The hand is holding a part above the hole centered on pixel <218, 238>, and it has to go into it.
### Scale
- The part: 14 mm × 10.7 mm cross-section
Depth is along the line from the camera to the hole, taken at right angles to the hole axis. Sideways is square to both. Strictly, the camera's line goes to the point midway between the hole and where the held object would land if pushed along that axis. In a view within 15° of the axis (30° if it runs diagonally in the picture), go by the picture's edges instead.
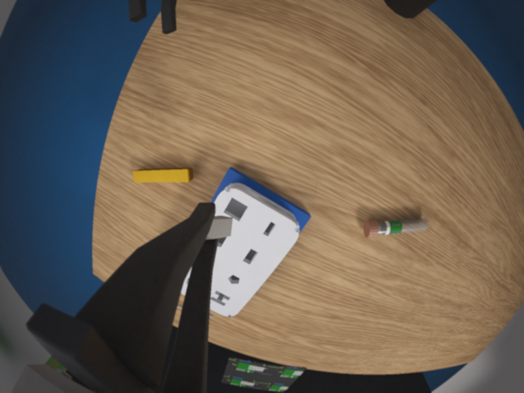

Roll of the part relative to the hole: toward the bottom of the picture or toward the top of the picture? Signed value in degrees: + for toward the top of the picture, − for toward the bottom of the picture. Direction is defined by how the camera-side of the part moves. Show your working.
Across its leading end, its midline runs from (225, 234) to (227, 217)
Matched to the hole, that would run from (222, 232) to (230, 219)
So it's rolled about 28° toward the top of the picture
Answer: 28
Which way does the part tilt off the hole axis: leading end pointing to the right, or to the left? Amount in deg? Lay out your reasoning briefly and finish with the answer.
Leading end at (226, 225)
10 mm back along its center line: (217, 226)
If it were straight, that would be at (223, 231)
The difference has a component of 7.7 px to the left
At about 1.42 px/mm, that's 7.7 / 1.42 = 5.4 mm
Its rear end leans asin(5.4 / 10) = 33° that way, so its leading end points to the right
Answer: 33° right
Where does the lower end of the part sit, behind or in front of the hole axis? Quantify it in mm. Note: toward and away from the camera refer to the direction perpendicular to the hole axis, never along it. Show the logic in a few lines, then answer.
Leading end at (226, 225), hole at (218, 238)
Gap along the axis ≈ 43.8 mm
Pushed straight in, it lands at (237, 207)
Its miss has a component of 37.0 px toward the viewer
Scale that way ≈ 0.91 px/mm
Offset = 37.0 / 0.91 = 40.7 mm
Answer: 40.7 mm in front
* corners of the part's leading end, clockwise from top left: (222, 216), (232, 218), (230, 235), (221, 232)
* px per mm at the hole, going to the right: 1.0
